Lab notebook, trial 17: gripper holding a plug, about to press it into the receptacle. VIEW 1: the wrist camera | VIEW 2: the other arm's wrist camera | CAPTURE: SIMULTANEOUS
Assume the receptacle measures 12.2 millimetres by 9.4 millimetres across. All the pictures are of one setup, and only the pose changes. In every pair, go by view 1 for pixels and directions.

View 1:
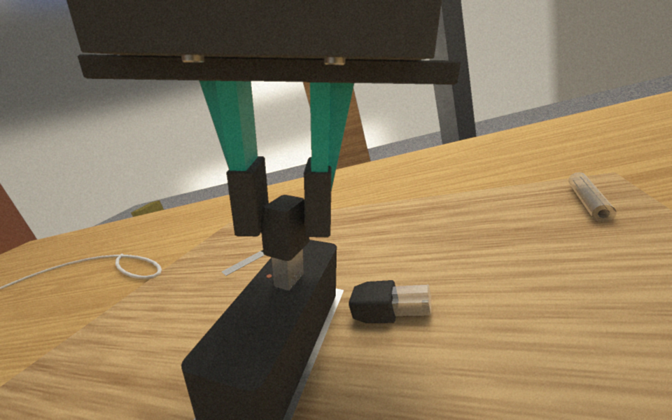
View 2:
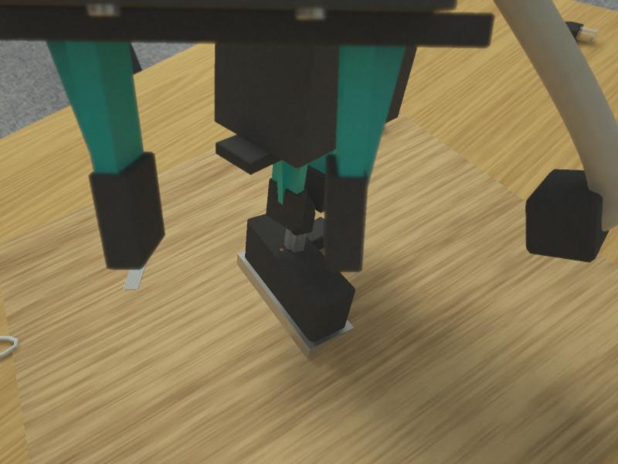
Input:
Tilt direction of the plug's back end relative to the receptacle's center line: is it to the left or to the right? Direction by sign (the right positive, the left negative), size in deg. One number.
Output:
0.0
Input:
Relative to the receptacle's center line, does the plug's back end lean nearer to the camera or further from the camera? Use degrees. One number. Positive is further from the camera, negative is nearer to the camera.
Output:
0.0
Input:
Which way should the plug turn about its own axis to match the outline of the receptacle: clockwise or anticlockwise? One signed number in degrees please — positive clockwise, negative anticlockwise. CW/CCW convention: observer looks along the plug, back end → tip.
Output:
-6.8
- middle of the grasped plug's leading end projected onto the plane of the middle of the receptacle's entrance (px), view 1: [289, 280]
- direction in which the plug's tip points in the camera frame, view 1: [-0.02, 0.91, 0.42]

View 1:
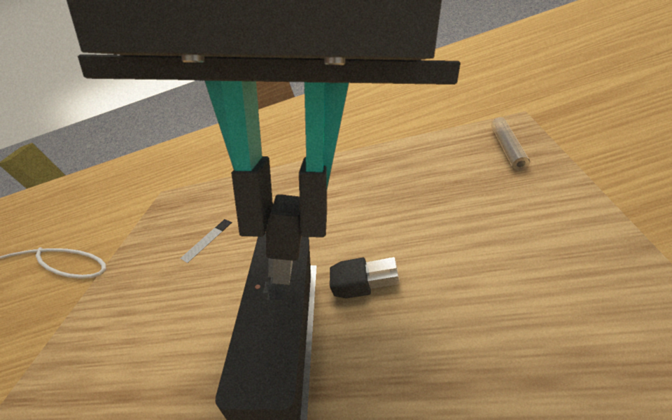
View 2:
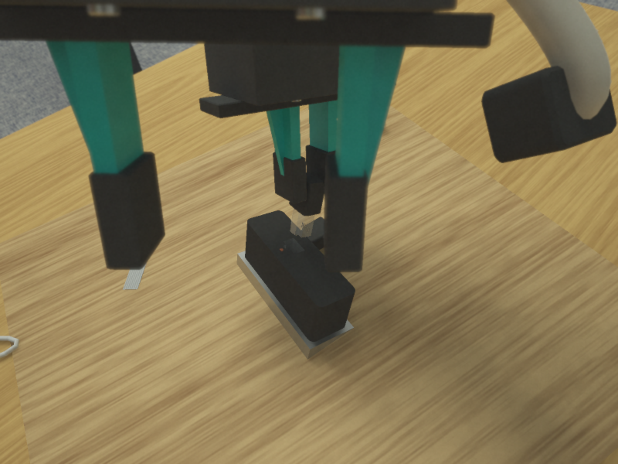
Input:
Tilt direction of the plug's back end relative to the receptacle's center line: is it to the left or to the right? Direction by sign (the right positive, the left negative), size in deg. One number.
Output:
8.6
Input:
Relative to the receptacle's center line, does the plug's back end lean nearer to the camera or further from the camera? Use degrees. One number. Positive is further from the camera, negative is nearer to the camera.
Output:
5.3
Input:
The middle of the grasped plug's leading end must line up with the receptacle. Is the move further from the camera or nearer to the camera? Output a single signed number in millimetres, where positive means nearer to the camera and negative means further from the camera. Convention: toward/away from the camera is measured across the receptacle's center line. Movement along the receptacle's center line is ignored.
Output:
-0.8
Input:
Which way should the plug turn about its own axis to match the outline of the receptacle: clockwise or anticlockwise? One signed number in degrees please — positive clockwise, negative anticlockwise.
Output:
0.0
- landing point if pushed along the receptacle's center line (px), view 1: [284, 287]
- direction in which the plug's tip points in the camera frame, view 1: [-0.14, 0.83, 0.55]

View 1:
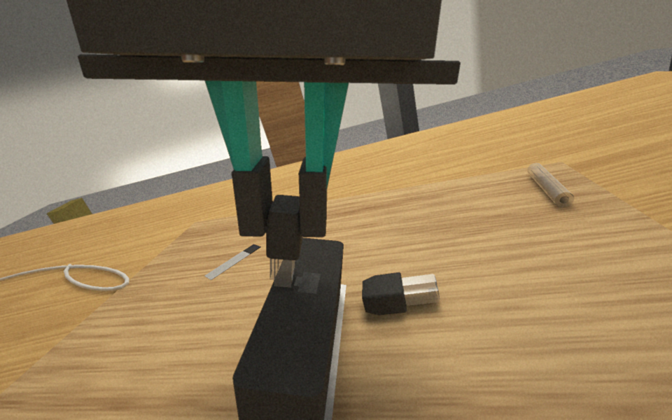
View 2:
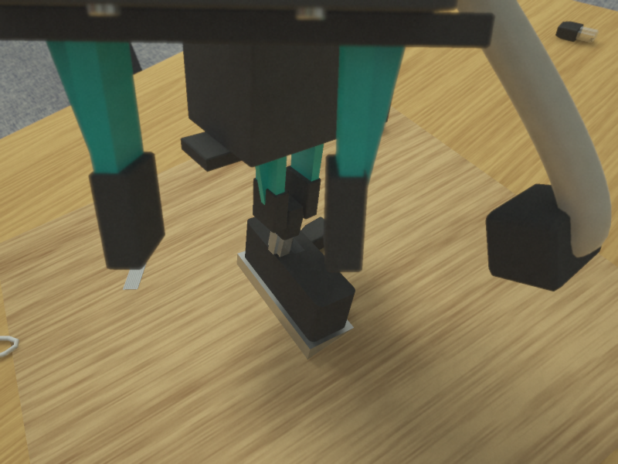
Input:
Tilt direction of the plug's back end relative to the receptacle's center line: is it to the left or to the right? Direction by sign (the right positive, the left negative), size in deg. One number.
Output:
2.4
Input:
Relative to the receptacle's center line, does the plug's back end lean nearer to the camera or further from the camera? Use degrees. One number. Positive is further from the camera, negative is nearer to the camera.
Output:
-2.9
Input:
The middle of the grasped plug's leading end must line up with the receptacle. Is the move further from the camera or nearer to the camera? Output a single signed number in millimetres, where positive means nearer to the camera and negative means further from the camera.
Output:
2.9
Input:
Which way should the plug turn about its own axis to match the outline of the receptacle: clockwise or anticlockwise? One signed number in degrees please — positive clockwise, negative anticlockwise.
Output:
5.9
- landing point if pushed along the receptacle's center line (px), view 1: [284, 278]
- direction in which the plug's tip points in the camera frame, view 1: [-0.10, 0.87, 0.48]
